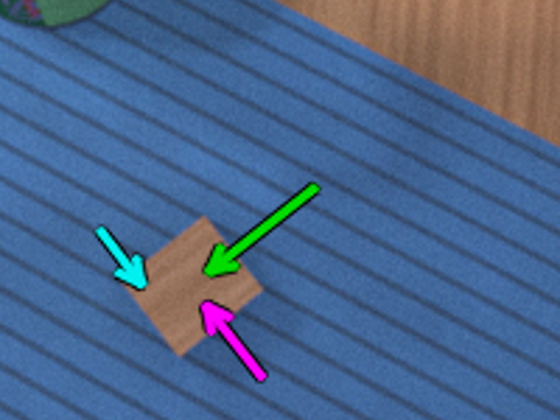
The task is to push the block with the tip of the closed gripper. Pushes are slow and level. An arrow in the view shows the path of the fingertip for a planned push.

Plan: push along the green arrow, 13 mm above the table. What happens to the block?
It slides along with almost no turn.
